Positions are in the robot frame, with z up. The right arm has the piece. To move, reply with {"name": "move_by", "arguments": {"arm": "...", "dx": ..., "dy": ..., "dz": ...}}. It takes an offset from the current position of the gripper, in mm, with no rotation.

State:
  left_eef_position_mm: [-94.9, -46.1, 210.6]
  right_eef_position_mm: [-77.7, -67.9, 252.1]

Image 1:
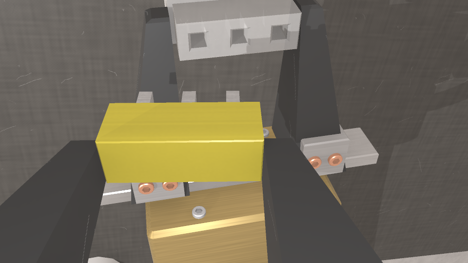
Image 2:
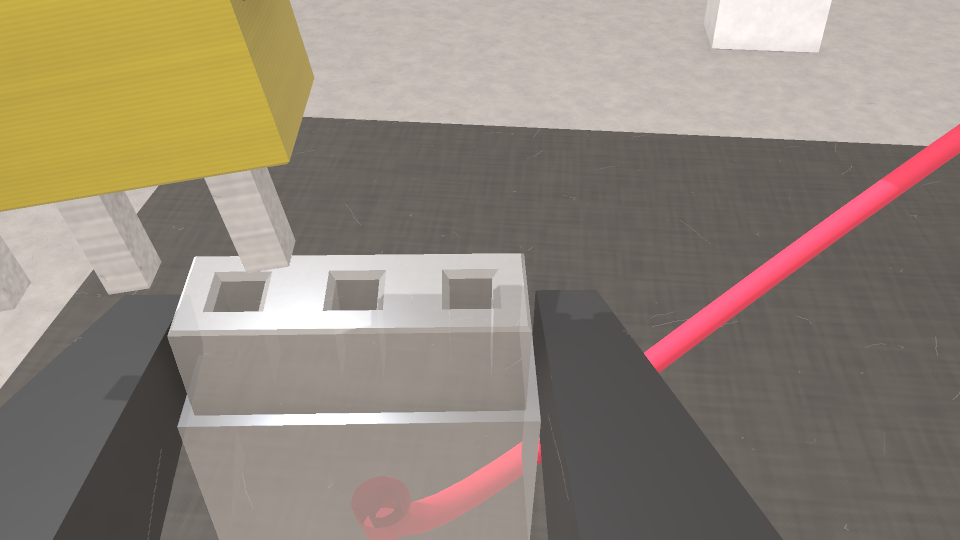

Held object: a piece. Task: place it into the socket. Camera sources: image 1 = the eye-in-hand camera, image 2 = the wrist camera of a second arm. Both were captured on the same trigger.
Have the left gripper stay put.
{"name": "move_by", "arguments": {"arm": "left", "dx": 0.0, "dy": 0.0, "dz": 0.0}}
